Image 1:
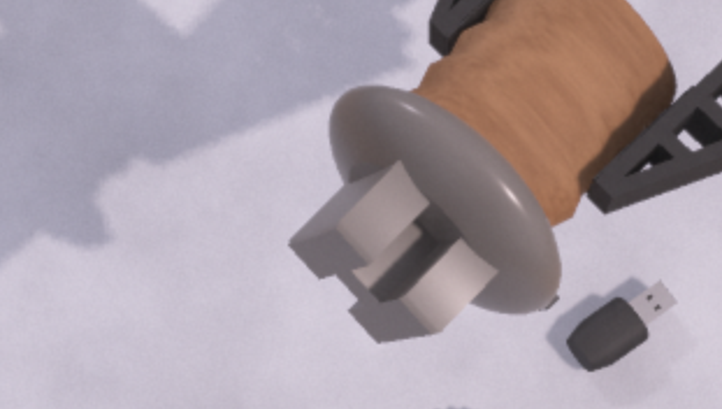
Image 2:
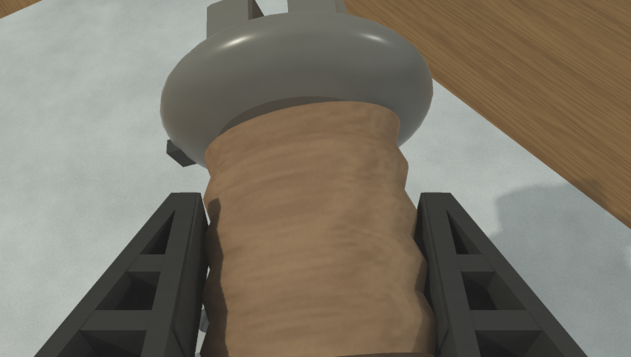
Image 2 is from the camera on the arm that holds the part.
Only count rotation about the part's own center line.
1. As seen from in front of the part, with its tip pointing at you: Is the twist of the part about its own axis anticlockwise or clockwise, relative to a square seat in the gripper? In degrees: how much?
clockwise, 19 deg

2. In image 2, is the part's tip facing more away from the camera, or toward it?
away

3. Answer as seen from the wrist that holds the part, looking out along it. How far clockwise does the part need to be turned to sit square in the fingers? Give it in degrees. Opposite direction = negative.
19
